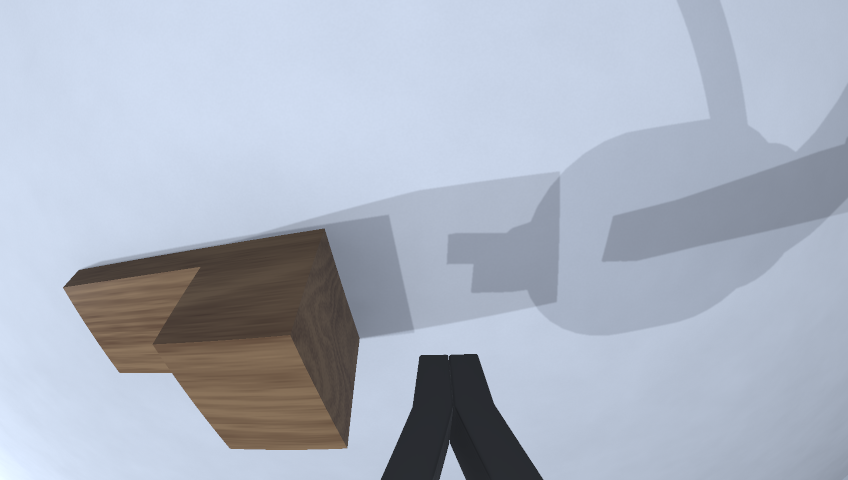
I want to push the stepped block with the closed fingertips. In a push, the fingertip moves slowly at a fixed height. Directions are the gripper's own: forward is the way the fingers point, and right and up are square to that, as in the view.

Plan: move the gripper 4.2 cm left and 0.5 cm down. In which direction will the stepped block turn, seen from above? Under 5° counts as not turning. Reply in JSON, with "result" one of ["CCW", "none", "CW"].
{"result": "none"}

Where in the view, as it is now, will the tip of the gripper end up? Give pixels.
(302, 387)

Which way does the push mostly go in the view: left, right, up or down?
left

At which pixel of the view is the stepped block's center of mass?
(228, 334)

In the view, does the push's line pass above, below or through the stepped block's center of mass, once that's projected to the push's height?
Through it

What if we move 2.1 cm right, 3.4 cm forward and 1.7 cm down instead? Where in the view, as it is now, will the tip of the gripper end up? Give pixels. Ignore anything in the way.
(494, 335)

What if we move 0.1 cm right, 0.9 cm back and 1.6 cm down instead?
(449, 434)
